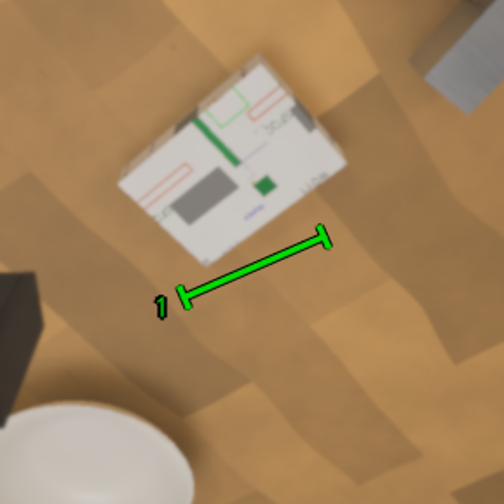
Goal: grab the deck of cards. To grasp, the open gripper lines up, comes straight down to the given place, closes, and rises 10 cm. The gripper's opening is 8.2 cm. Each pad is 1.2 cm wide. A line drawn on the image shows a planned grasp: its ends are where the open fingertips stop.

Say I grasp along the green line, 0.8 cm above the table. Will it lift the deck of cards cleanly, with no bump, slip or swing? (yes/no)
no
